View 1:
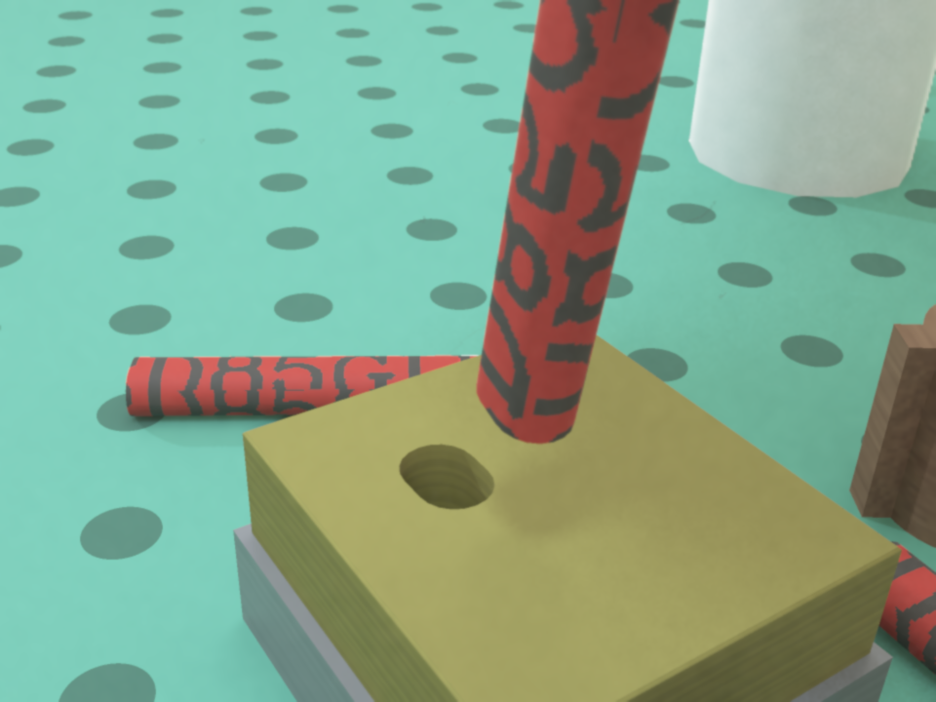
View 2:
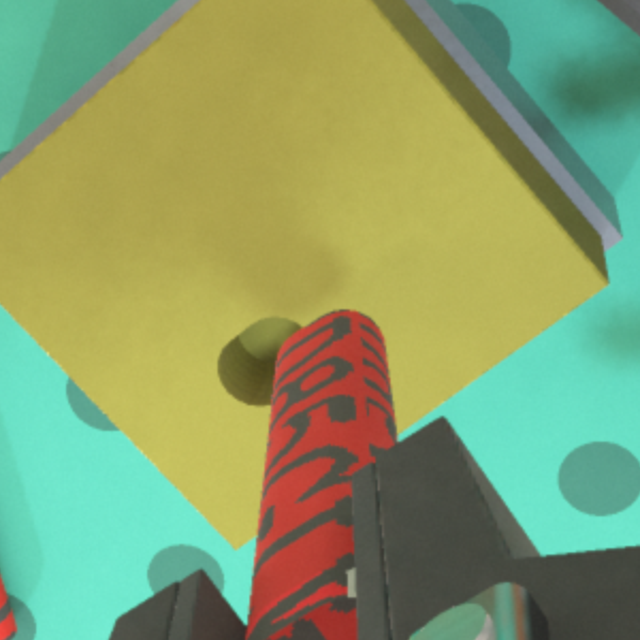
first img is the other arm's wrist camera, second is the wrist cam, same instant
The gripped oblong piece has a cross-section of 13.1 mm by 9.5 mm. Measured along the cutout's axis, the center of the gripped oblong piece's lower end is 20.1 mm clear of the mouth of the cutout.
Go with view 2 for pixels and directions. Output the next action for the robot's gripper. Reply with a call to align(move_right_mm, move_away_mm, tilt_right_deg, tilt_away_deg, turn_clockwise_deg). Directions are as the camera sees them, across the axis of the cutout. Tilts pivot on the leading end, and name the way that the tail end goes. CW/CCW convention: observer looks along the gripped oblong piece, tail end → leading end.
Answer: align(-7.2, 13.1, -5, 8, -7)
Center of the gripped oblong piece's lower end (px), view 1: (524, 403)
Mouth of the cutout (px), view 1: (446, 475)
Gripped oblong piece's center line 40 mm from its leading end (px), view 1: (592, 75)
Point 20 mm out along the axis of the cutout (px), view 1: (449, 345)
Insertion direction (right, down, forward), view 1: [-0.03, 0.85, 0.53]
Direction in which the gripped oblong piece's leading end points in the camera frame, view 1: [-0.12, 0.76, 0.63]
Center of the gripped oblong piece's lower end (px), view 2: (330, 357)
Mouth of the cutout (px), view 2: (267, 362)
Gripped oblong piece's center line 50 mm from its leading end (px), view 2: (332, 552)
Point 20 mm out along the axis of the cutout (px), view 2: (239, 432)
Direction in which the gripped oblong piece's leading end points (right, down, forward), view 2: [0.00, -0.26, 0.97]
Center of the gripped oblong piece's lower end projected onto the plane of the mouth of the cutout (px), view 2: (350, 293)
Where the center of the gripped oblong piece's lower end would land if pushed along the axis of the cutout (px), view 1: (515, 539)

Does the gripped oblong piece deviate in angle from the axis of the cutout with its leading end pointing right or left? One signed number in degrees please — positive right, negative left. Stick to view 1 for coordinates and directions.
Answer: -5

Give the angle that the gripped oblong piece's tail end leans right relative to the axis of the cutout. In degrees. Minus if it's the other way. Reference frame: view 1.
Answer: 5
